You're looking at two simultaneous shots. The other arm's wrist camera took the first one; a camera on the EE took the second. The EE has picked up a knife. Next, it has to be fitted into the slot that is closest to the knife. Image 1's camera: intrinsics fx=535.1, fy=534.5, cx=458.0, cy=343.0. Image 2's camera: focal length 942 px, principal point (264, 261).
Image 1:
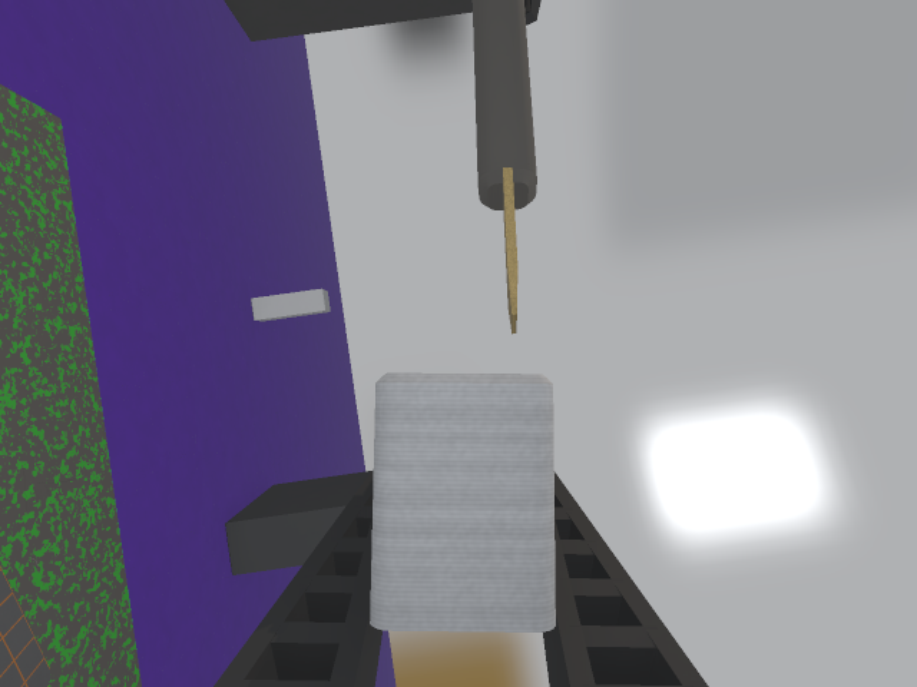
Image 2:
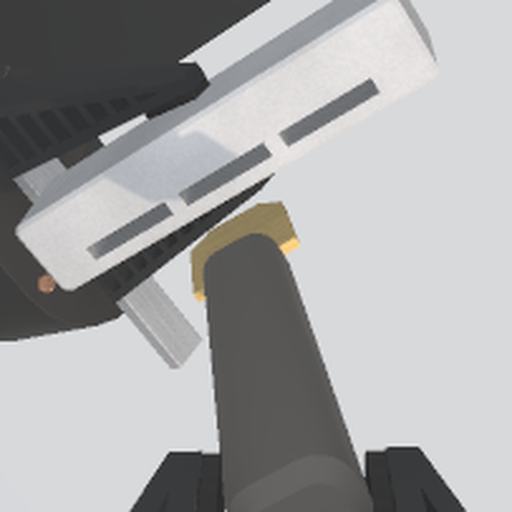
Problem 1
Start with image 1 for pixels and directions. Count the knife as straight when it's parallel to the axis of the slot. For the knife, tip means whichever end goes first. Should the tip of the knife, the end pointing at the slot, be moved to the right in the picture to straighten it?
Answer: No

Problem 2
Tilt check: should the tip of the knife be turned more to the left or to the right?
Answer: left

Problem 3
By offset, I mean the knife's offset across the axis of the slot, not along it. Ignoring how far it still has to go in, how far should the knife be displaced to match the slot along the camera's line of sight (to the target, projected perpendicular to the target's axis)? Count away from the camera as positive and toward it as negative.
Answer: -1 mm

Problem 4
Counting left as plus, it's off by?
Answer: -6 mm

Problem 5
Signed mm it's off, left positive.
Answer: -6 mm

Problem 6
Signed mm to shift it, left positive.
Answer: 6 mm

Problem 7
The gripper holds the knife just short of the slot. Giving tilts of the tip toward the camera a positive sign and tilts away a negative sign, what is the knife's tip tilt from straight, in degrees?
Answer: +13°

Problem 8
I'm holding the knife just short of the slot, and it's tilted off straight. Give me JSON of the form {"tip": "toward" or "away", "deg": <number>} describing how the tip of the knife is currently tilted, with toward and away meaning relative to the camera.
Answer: {"tip": "toward", "deg": 13}

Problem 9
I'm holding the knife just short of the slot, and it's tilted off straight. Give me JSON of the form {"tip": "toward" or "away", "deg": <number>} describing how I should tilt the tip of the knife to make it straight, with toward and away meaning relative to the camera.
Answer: {"tip": "away", "deg": 13}
